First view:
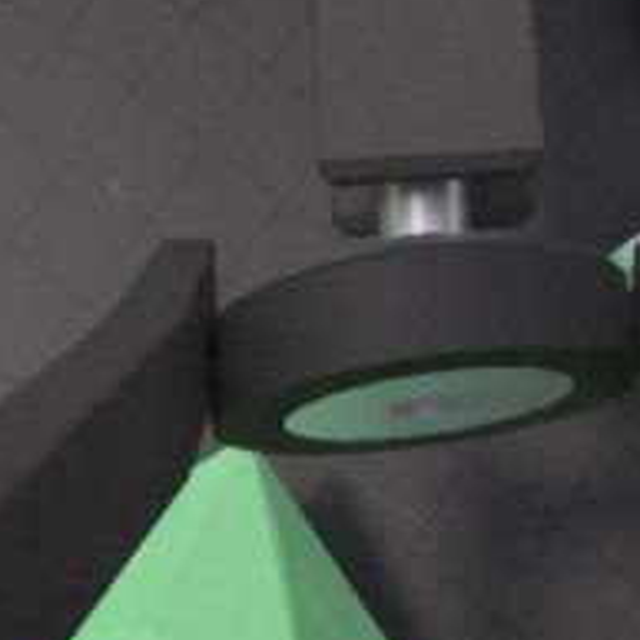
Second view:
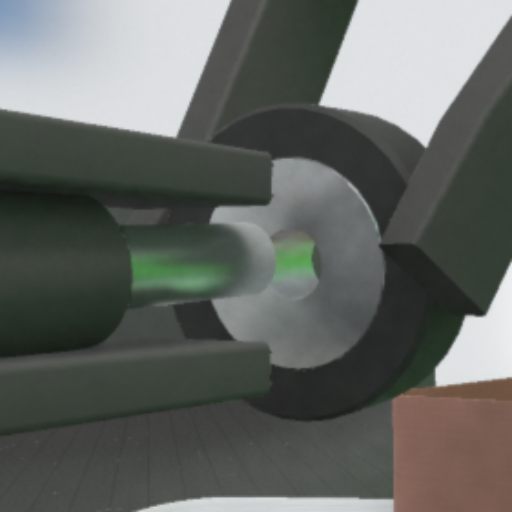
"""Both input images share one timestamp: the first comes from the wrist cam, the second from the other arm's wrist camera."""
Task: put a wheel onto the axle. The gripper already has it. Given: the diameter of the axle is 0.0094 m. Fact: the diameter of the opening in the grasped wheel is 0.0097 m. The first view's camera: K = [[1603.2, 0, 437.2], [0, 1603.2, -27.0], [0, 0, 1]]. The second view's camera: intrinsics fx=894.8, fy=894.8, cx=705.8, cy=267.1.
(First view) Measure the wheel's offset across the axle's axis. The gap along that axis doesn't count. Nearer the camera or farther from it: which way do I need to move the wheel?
Nearer the camera.

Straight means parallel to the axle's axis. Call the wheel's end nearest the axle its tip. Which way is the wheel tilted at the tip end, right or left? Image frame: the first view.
Left

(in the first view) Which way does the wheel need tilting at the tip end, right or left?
Right

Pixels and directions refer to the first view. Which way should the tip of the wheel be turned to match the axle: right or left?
Right

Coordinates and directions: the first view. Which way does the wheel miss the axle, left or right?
left
